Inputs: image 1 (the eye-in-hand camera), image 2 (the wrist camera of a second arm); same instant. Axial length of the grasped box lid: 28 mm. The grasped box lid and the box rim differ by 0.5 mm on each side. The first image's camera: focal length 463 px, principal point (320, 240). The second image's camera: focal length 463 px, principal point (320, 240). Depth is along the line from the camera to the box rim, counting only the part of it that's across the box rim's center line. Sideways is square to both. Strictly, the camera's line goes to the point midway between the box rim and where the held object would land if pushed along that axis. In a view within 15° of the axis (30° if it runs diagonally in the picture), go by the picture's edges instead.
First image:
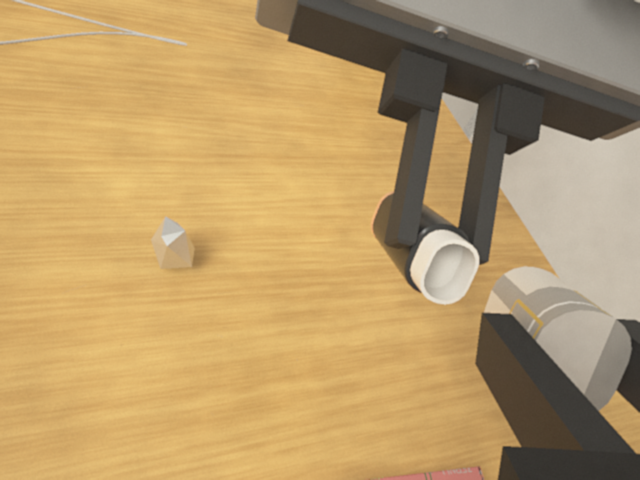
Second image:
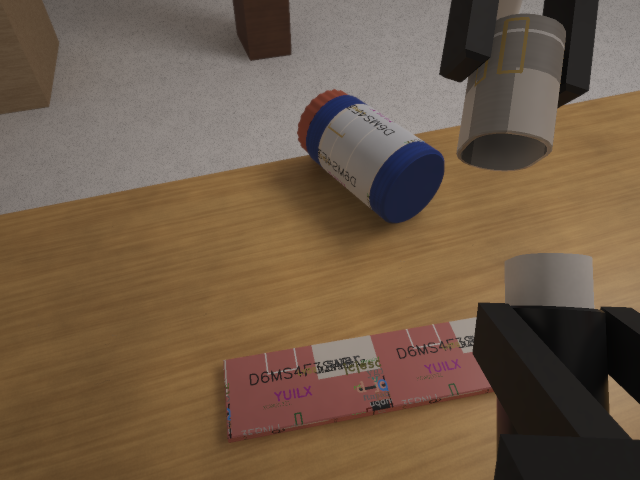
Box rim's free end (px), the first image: (449, 272)
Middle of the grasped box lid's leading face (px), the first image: (522, 310)
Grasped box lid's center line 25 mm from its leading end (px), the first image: (568, 359)
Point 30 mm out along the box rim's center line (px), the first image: (493, 316)
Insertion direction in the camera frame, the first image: [-0.08, -0.28, 0.96]
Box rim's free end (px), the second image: (545, 260)
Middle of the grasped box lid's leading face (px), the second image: (501, 153)
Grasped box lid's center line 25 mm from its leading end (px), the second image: (514, 57)
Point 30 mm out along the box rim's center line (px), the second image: (543, 135)
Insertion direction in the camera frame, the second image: [-0.06, 0.98, -0.17]
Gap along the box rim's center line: 24.4 mm
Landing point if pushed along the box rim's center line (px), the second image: (501, 256)
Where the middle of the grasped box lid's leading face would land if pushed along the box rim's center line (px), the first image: (482, 276)

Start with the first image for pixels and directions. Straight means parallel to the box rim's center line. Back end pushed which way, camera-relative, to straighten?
Away from the camera.

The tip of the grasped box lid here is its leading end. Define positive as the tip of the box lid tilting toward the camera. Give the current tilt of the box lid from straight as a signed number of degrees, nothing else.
-7

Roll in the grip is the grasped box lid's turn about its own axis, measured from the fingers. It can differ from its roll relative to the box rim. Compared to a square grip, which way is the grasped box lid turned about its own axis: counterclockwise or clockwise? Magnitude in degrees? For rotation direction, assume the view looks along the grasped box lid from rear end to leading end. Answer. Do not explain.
Clockwise, 11 deg

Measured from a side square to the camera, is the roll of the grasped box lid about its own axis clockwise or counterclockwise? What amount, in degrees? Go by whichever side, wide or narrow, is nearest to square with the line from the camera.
Counterclockwise, 32 deg

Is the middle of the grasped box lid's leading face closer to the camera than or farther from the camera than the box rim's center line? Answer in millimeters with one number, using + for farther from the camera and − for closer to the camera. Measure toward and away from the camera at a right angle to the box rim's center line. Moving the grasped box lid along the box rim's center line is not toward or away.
8.8

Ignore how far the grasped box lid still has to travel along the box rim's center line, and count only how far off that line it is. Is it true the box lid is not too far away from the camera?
No

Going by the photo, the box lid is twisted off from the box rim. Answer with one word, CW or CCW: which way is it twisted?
CCW

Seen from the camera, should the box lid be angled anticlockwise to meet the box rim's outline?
No

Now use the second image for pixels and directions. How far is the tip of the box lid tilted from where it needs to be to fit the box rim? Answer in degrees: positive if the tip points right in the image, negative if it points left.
-7°

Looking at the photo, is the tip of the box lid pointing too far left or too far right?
It's pointing too far left.
